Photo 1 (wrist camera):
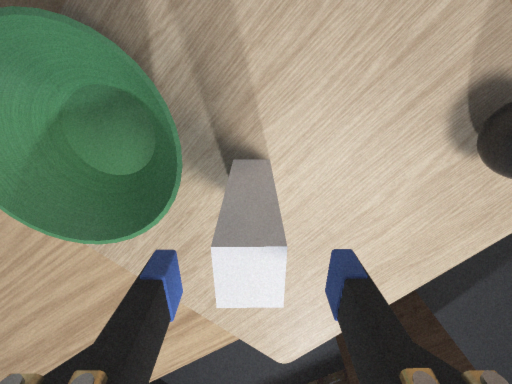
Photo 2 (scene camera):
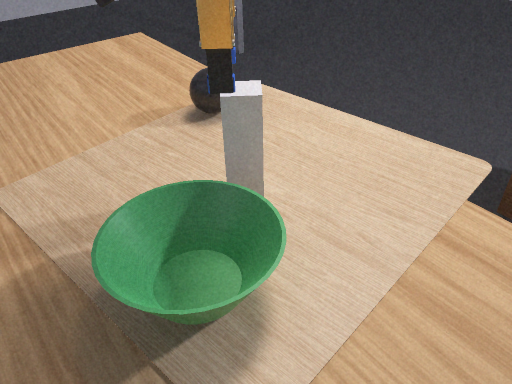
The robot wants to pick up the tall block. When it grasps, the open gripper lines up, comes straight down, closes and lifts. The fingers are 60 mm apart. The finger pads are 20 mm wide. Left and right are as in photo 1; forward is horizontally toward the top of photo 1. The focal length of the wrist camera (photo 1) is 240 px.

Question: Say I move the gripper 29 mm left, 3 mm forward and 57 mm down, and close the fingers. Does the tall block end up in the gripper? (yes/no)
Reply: no

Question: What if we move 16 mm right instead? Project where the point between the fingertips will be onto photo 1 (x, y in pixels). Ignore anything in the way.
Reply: (293, 270)

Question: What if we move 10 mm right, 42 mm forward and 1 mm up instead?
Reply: (282, 176)

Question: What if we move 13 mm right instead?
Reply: (284, 271)

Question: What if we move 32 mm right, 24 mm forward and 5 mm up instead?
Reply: (345, 227)
